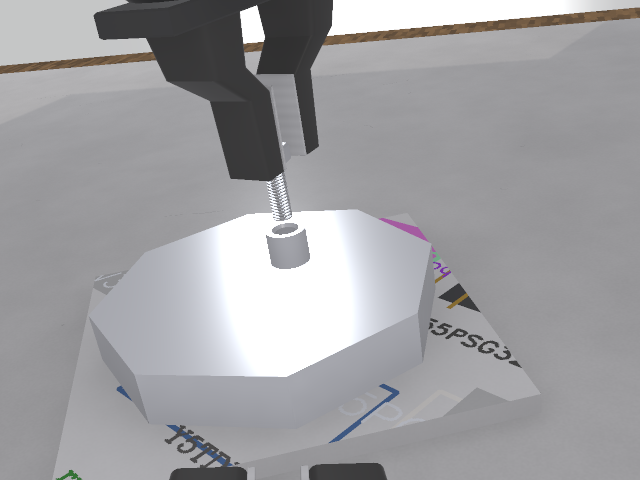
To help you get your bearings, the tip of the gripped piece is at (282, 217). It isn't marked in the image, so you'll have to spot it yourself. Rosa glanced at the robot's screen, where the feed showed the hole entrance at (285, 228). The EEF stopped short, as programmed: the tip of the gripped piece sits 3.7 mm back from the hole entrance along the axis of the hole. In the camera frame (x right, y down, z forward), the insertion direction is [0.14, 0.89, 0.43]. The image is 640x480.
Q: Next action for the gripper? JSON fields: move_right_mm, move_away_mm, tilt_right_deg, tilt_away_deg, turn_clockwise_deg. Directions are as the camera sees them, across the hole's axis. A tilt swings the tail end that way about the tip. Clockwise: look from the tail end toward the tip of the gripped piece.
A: {"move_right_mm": 0.0, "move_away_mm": 0.0, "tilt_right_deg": 0, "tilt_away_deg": 0, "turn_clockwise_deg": 0}
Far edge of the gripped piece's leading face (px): (282, 213)
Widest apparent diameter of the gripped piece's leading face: 19 px
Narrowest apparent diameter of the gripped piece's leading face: 8 px
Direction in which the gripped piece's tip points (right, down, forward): [0.14, 0.89, 0.43]
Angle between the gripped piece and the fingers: 0°
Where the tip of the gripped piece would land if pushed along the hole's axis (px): (284, 228)
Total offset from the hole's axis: 0.1 mm
